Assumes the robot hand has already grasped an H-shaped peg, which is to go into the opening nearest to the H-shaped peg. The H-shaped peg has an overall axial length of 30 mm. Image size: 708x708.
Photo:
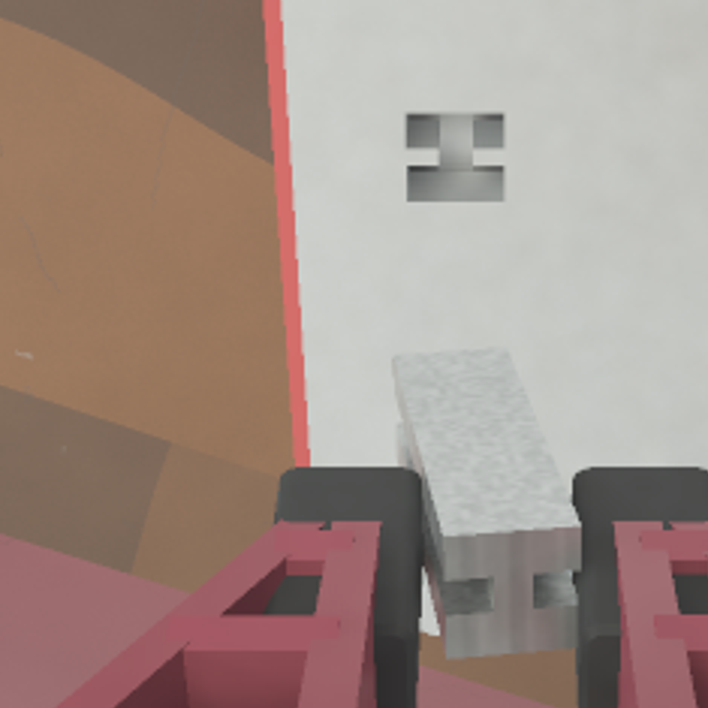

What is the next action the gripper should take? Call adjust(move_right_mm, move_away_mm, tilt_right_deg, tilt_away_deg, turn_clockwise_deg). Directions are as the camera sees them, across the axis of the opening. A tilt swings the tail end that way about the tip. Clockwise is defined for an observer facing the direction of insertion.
adjust(-0.4, 3.1, -8, 11, 0)
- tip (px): (451, 404)
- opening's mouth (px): (455, 157)
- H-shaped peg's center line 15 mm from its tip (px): (479, 489)
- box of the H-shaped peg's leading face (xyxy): [393, 348, 508, 458]
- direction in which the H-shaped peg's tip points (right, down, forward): [-0.15, -0.40, 0.90]
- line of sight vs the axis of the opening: 27°
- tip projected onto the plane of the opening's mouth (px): (460, 127)
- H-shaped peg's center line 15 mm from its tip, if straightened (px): (447, 527)
